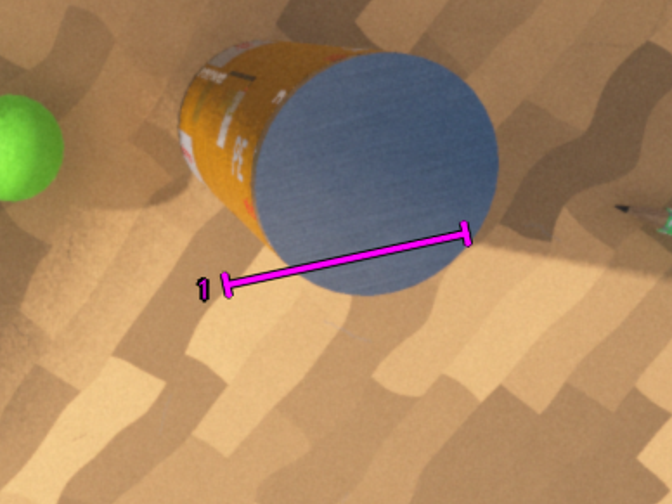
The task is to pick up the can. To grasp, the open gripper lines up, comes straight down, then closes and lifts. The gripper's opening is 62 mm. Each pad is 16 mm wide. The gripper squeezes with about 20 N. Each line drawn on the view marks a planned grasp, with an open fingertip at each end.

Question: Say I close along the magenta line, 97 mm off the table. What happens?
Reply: It slips out as the fingers close.
